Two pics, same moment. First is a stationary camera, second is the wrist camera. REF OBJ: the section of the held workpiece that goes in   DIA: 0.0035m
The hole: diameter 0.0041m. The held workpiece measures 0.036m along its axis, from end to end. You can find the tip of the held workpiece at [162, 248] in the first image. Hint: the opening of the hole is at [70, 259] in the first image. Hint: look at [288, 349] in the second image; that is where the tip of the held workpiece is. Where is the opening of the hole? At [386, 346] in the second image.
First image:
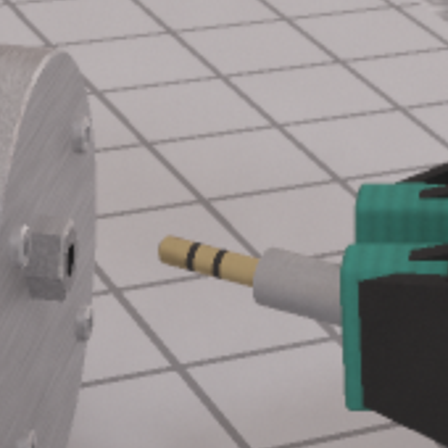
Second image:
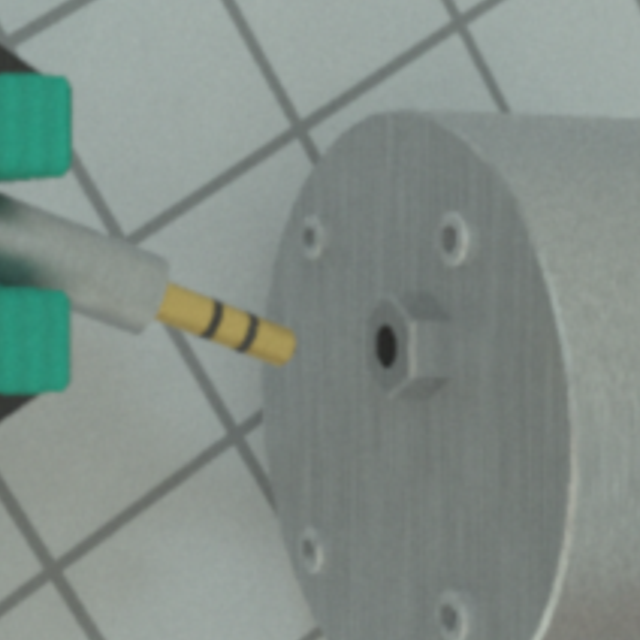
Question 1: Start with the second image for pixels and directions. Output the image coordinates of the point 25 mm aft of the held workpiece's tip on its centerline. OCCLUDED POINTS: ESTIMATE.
[30, 250]
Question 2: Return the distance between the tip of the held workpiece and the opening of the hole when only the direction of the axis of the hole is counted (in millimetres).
11.3 mm
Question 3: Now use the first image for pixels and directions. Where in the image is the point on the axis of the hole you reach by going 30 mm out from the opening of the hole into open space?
[317, 283]
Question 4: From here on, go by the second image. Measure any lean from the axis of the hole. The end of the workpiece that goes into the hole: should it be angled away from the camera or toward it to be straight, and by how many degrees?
Toward the camera, 3°
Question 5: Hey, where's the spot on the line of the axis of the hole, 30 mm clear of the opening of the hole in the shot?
[74, 355]
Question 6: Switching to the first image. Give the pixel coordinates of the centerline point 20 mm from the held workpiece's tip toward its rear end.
[312, 288]
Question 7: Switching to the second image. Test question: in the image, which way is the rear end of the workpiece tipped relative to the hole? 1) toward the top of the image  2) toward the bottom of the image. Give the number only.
1
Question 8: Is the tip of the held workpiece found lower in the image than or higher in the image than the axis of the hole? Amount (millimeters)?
0.0 mm
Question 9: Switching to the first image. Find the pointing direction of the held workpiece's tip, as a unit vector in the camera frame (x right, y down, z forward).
[-0.90, -0.27, 0.35]
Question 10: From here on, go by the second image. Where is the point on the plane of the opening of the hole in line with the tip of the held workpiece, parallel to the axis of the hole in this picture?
[402, 346]
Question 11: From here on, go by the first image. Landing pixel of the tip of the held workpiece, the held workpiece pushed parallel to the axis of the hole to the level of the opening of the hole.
[69, 239]
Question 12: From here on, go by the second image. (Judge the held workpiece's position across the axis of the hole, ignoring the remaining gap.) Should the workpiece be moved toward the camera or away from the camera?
away from the camera
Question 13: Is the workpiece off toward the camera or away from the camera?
toward the camera
